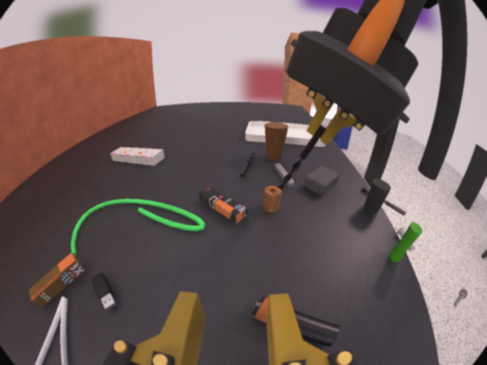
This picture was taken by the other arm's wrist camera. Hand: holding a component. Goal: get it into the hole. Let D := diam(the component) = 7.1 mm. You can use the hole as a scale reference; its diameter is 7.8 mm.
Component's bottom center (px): (280,188)
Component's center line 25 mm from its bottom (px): (291,172)
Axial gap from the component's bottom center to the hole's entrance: 4.8 mm
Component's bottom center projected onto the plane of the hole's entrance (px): (279,191)
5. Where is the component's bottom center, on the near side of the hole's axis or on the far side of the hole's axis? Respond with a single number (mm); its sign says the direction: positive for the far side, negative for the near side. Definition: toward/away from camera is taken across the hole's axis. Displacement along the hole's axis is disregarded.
-1.0
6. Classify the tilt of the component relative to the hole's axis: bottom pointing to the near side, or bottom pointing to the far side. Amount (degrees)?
6 degrees to the far side
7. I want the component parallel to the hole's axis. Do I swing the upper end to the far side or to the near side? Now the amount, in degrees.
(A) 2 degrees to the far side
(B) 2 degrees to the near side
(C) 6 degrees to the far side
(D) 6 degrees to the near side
C
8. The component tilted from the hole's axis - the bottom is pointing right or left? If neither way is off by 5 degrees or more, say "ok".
Left
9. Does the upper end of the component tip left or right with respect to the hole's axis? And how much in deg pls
23 degrees right
